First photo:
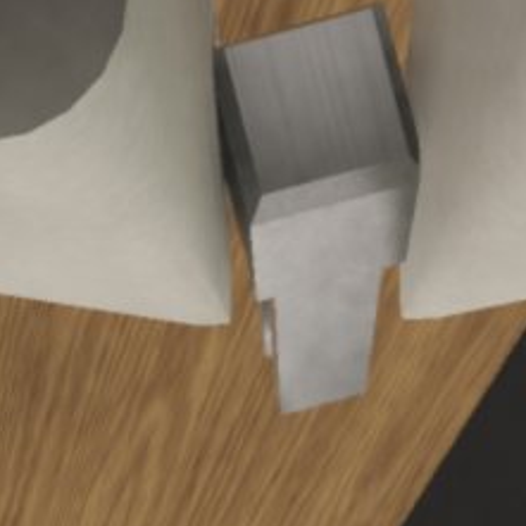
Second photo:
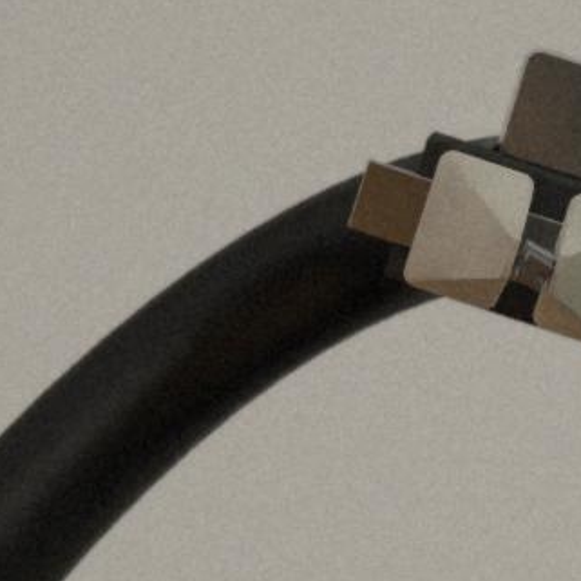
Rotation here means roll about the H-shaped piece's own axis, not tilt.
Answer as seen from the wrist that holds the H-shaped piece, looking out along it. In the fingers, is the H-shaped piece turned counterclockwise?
yes

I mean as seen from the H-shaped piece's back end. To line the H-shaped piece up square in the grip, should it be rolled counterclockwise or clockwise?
clockwise

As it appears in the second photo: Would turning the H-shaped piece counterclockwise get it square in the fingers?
yes

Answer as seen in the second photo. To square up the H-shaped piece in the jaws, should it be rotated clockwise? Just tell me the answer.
no

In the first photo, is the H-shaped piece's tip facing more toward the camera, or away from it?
away
